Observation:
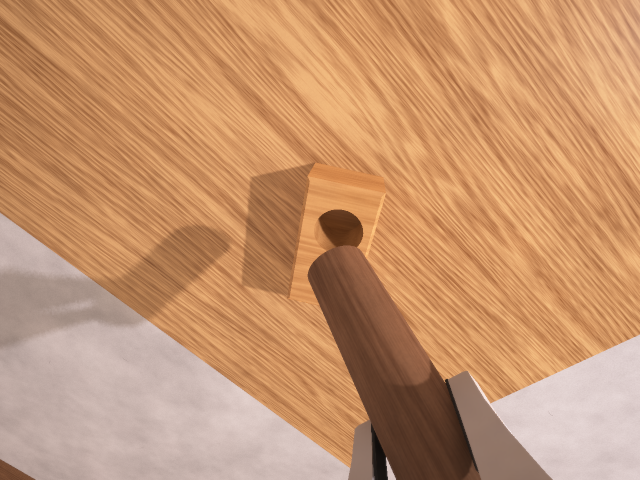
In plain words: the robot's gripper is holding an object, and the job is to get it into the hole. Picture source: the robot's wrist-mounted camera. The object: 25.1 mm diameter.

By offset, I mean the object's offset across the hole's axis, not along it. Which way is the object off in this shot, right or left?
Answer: It's off to the right.
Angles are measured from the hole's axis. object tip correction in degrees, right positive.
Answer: 29
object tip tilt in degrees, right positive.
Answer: -29
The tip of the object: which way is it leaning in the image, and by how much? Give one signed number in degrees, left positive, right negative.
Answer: 29°
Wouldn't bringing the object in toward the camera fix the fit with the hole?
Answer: No
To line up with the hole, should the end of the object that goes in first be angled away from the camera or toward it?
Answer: away
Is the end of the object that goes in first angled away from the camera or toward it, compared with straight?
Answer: toward
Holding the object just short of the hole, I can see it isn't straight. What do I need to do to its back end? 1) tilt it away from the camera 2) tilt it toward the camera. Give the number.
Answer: 2
